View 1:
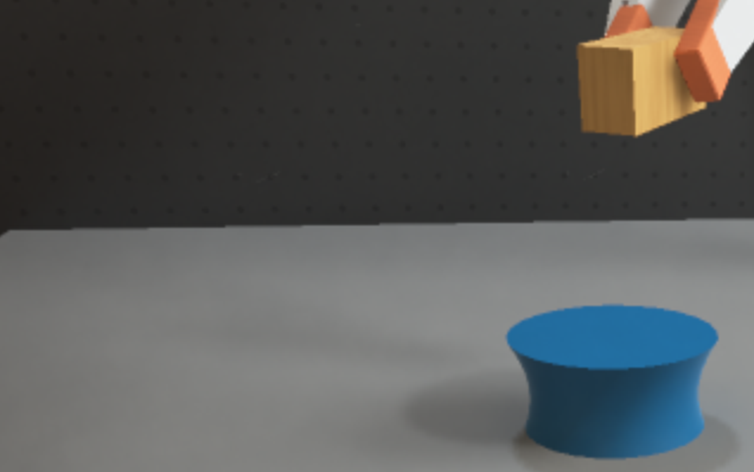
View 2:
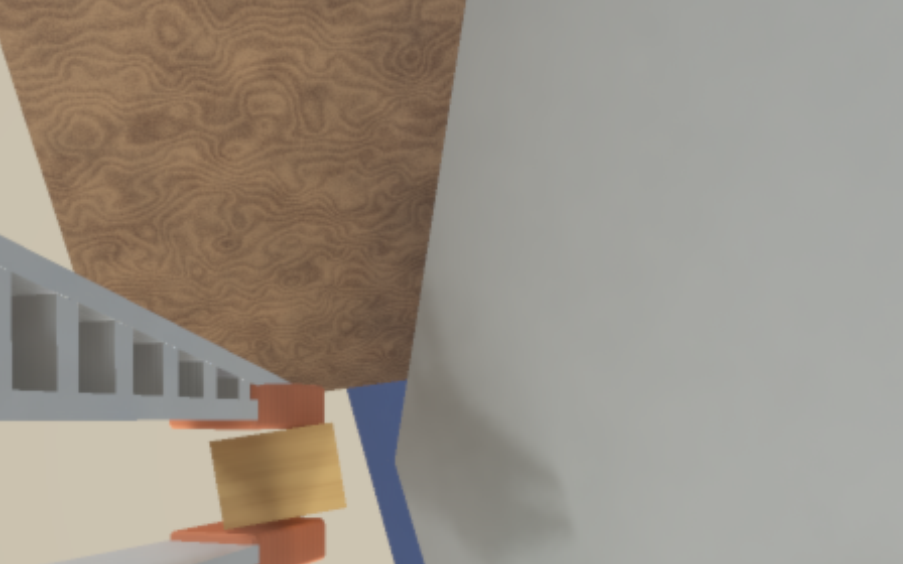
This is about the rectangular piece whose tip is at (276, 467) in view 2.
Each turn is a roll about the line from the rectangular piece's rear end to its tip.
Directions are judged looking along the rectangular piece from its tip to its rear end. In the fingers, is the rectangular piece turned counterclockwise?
No
